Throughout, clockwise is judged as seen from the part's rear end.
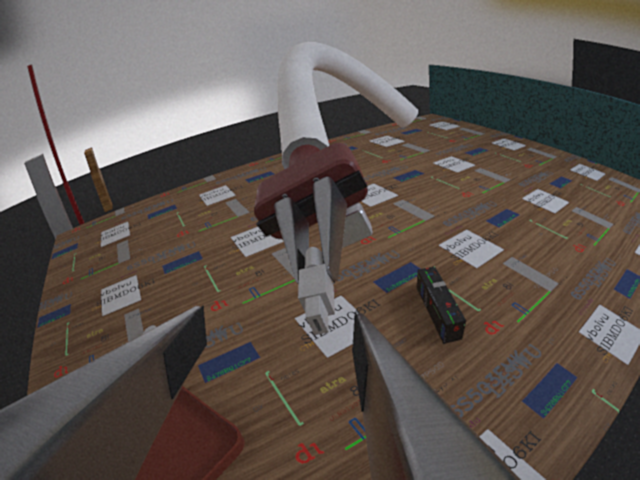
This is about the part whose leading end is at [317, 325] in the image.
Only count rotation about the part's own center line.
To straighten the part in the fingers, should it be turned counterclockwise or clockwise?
clockwise
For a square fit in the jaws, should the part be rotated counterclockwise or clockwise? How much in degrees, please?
clockwise, 11.7 deg
